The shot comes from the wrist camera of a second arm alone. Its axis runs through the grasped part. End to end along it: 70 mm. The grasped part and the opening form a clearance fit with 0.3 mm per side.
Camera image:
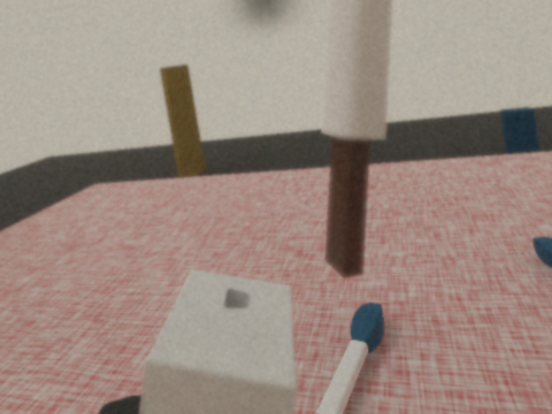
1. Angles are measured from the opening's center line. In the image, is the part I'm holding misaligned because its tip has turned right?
Yes
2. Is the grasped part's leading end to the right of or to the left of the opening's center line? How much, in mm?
right, 10.4 mm
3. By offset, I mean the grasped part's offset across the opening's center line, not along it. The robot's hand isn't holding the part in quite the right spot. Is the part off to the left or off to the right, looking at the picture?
It's off to the right.
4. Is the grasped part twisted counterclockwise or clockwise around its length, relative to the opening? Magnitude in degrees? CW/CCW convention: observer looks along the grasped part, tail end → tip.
counterclockwise, 17°
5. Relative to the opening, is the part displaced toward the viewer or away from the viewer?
Toward the viewer
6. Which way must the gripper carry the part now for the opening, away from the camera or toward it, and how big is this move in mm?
Away from the camera, 8.2 mm.
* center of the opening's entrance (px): (237, 299)
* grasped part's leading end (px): (344, 268)
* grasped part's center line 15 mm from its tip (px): (353, 105)
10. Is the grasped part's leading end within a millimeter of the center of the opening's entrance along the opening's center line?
no
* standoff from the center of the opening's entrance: 8.9 mm
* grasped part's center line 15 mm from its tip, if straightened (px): (366, 106)
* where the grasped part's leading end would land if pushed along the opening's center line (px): (332, 363)
